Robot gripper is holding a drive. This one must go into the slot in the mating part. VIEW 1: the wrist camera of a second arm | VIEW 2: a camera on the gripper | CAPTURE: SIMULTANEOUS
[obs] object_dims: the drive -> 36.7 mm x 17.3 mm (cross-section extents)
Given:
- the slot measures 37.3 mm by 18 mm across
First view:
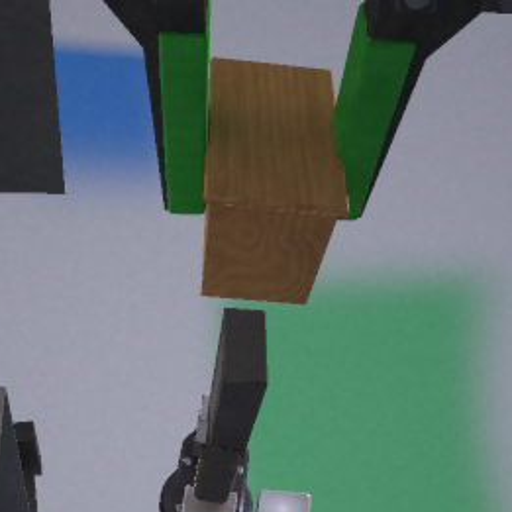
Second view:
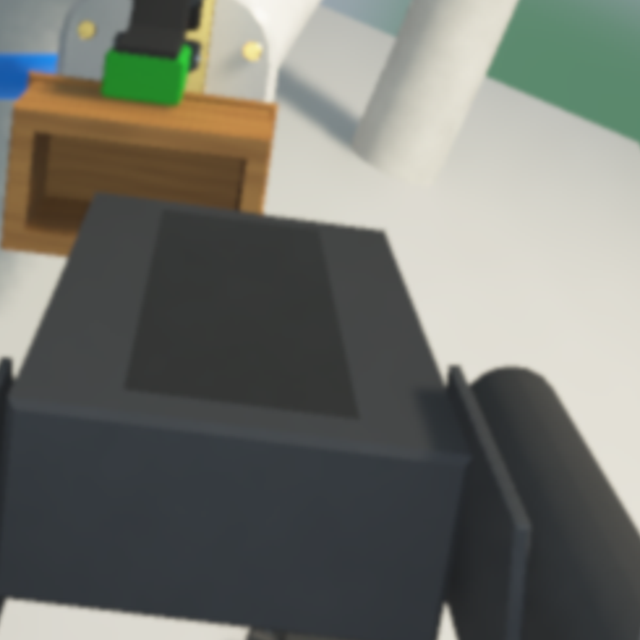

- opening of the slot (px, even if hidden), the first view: [253, 235]
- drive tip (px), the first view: [245, 343]
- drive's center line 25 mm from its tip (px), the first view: [236, 379]
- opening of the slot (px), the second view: [135, 195]
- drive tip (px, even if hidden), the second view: [231, 274]
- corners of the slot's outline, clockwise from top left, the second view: [33, 131], [247, 158], [233, 257], [24, 230]
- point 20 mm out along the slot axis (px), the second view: [125, 224]
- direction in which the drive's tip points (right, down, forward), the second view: [0.00, -0.24, 0.97]
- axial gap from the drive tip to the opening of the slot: 65 mm
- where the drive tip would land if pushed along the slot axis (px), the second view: [233, 163]
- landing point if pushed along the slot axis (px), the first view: [280, 196]

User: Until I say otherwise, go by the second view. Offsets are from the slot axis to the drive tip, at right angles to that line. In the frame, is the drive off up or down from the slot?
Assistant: up

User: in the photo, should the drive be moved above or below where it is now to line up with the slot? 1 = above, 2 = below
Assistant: 2

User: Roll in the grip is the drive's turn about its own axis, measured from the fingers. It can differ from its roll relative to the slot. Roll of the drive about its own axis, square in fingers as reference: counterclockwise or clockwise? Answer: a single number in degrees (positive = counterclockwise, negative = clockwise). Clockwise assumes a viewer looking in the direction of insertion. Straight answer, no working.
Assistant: -7

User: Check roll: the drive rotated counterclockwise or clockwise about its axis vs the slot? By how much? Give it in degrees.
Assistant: 0°

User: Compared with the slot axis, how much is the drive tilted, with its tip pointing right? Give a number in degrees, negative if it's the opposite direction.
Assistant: 0

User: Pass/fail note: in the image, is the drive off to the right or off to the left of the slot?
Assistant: Off to the right
